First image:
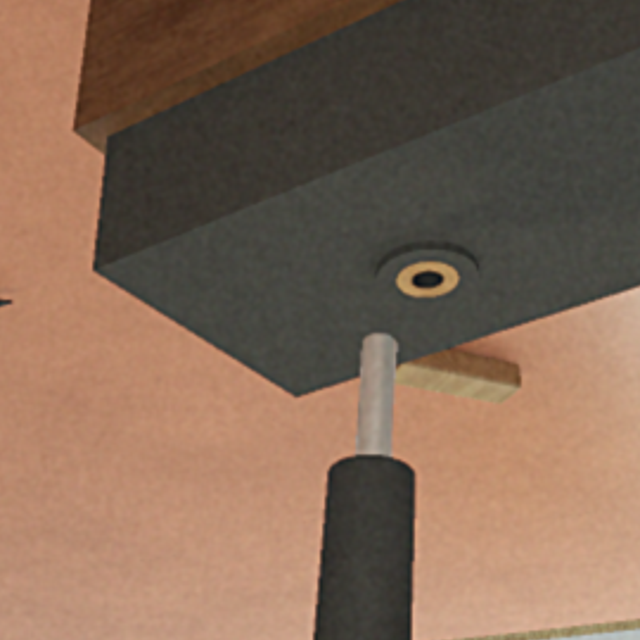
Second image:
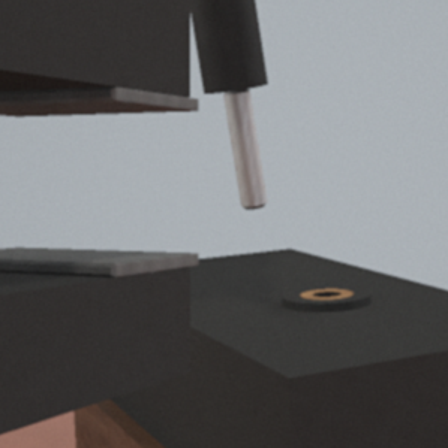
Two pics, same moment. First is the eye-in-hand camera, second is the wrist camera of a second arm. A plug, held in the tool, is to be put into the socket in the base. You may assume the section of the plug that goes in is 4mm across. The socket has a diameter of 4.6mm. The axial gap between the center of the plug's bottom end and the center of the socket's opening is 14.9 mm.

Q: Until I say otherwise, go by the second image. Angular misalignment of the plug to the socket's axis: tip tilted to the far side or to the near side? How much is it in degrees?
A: 5° to the far side
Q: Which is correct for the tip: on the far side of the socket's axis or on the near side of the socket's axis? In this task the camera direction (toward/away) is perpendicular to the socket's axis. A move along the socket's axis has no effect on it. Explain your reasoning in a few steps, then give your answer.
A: The second image: tip at [254, 207], socket at [326, 294]
The first image: tip at [379, 339], socket at [427, 279]
Let g be the gap along the axis, d the offset away from the second image's camera, and s the offset to the right in the second image
s ≈ -10.5 mm
In the second image it looks 13.3 mm out along the axis: 0.98 g + 0.19 d + 0.01 s = 13.3
In the first image it looks -6.2 mm across the axis (right is positive): 1.0 d = -6.2
Solving: g = 14.9 mm, d = -6.2 mm
Answer: near side
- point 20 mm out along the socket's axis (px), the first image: [439, 412]
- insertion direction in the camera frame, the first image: [-0.11, -0.88, 0.47]
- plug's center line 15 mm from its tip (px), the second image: [239, 108]
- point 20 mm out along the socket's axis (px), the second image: [322, 167]
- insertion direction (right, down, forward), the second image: [0.04, 1.00, 0.08]
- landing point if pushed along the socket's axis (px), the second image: [259, 305]
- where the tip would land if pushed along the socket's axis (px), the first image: [374, 237]
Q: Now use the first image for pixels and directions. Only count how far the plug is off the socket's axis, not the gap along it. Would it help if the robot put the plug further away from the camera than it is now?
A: Yes
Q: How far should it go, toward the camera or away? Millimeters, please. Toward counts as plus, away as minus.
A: -10.3 mm
